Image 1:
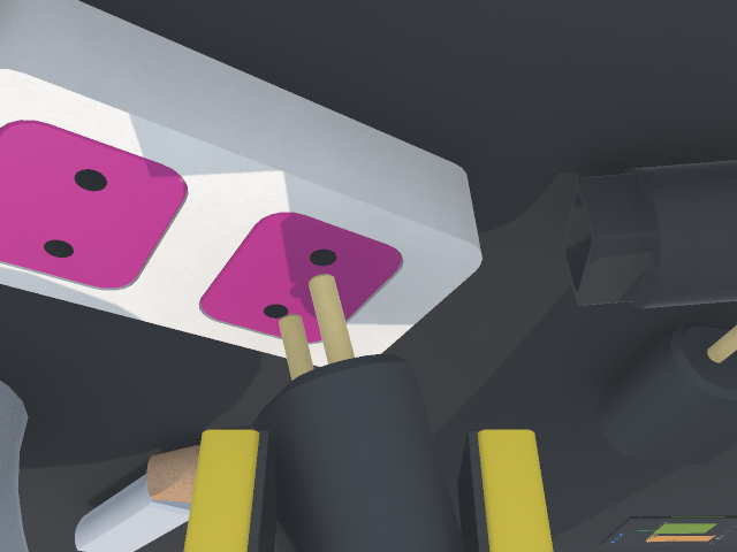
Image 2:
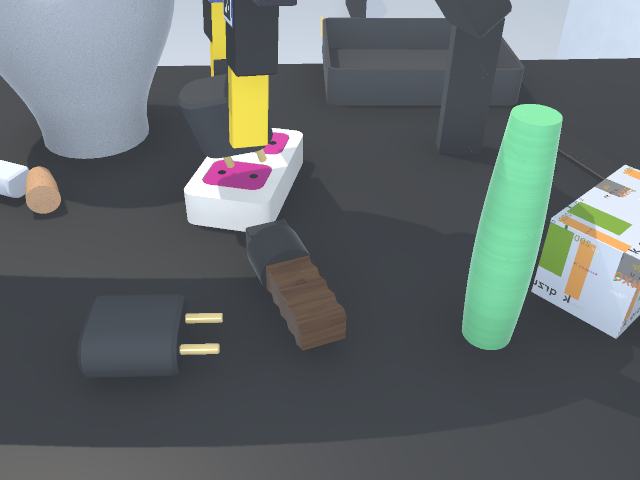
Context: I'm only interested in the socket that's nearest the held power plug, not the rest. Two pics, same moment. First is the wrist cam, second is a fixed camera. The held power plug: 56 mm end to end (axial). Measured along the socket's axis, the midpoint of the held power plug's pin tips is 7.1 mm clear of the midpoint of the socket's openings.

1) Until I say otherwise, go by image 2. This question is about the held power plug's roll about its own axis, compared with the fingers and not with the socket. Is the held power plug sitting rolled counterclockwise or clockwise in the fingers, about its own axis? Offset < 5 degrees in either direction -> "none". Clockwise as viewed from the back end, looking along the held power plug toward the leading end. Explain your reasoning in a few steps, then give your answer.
Across its leading end, its midline runs from (227, 166) to (266, 159)
Square in the fingers, that would run from (228, 171) to (265, 154)
So it's rolled about 22° clockwise
=> Clockwise
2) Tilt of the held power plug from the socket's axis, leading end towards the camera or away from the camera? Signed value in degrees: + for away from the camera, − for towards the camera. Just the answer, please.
16
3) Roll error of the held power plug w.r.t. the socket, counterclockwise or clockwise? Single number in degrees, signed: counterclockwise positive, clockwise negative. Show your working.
Across its leading end, its midline runs from (227, 166) to (266, 159)
Matched to the socket, that would run from (228, 163) to (266, 162)
So it's rolled about 13° counterclockwise
=> 13
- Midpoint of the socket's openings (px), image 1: (298, 285)
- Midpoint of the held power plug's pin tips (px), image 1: (304, 298)
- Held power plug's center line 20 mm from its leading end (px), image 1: (330, 408)
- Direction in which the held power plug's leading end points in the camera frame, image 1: [-0.25, -0.92, 0.31]
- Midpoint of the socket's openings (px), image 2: (237, 174)
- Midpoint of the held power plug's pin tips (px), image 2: (247, 163)
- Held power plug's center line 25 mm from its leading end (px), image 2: (233, 131)
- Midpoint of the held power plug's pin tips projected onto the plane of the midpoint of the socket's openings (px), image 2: (247, 173)
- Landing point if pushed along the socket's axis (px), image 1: (303, 266)
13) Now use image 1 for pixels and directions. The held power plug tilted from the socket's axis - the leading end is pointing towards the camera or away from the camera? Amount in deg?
17 degrees towards
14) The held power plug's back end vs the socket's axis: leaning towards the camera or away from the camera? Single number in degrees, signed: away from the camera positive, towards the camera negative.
17
